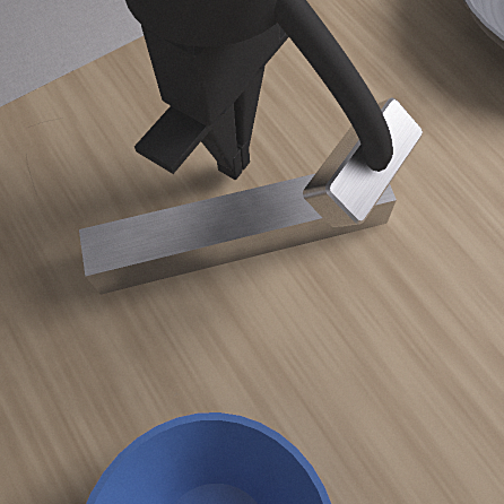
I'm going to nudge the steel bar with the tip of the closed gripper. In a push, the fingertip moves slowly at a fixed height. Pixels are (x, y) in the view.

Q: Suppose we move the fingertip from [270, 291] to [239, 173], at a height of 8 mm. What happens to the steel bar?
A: It slides, and turns counterclockwise by about 40° (seen from above).
